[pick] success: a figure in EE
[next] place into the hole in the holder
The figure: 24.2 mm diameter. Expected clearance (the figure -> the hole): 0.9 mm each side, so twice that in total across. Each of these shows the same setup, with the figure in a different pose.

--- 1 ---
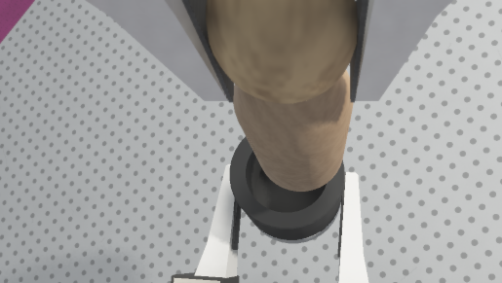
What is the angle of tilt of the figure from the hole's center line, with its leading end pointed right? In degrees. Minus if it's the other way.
0.0

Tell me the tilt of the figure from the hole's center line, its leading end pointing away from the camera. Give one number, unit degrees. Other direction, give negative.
4.0

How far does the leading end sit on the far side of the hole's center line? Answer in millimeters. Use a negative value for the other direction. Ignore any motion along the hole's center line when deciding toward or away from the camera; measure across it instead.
1
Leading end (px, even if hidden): x=300, y=149

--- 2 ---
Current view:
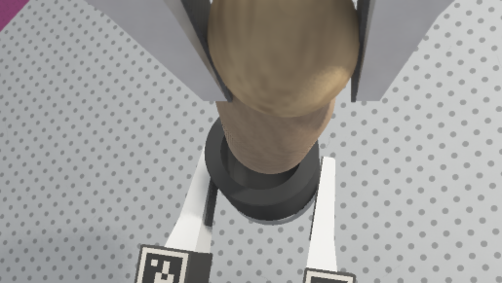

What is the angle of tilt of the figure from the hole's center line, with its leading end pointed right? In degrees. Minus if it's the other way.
-5.0

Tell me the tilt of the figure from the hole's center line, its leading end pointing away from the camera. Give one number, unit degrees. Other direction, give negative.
13.6

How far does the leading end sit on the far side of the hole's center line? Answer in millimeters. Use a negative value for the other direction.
-2
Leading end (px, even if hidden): x=269, y=131
